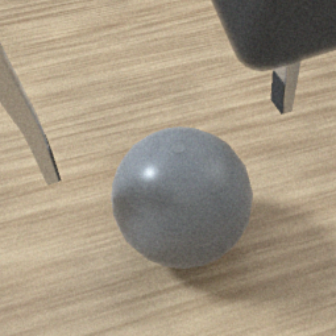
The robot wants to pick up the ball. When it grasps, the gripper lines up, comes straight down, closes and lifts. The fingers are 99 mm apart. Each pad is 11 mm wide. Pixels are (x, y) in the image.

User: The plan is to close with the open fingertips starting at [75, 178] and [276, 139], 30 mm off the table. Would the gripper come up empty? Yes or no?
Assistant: Yes
